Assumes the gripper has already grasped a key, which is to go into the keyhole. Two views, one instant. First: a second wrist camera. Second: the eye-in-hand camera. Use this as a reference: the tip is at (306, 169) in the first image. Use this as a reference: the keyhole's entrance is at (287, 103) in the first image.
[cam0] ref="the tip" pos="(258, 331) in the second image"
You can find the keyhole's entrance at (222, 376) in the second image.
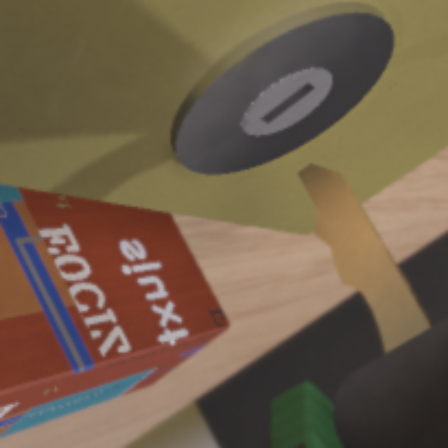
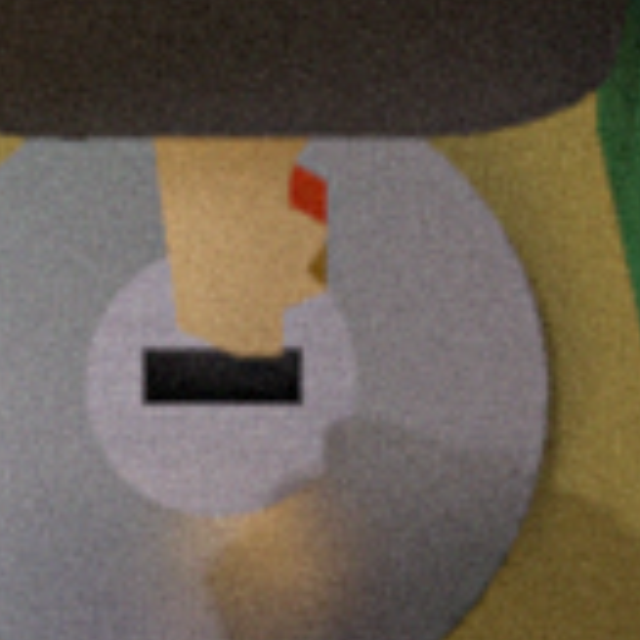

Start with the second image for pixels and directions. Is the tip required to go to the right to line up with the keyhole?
No
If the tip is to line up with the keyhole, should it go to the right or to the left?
Left
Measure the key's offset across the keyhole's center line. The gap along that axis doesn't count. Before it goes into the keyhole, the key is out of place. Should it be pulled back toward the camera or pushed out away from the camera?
Pushed out
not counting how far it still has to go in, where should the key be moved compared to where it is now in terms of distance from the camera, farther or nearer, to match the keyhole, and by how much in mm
farther, 1.0 mm
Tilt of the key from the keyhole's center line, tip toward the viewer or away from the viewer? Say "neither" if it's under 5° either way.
neither
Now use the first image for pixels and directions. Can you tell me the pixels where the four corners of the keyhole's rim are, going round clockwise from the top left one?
(259, 119), (307, 82), (315, 87), (268, 123)
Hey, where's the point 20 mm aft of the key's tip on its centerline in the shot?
(388, 308)
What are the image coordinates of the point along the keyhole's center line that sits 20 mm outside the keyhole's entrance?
(366, 239)
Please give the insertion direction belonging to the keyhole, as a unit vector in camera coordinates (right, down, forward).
[-0.48, -0.87, 0.13]
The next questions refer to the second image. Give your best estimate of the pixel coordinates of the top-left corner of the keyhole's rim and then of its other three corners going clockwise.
(142, 348), (302, 348), (302, 405), (141, 405)
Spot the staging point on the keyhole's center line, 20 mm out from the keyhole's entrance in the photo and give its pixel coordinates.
(209, 218)
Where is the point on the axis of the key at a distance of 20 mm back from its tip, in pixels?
(246, 150)
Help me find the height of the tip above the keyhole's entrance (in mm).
8.7
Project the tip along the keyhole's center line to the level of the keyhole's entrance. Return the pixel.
(261, 395)
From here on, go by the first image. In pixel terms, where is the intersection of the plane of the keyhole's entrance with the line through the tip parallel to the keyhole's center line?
(273, 110)
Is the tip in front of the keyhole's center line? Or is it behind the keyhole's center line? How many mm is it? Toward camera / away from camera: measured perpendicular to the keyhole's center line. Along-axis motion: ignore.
0.4 mm in front
